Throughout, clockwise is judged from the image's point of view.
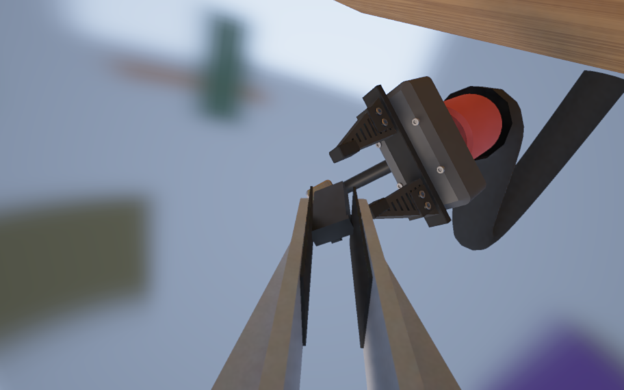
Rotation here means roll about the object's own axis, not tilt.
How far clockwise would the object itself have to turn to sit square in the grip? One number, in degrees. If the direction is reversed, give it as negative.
25
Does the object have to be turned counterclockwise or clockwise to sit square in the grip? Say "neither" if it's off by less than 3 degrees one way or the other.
clockwise
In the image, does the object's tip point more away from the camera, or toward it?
away
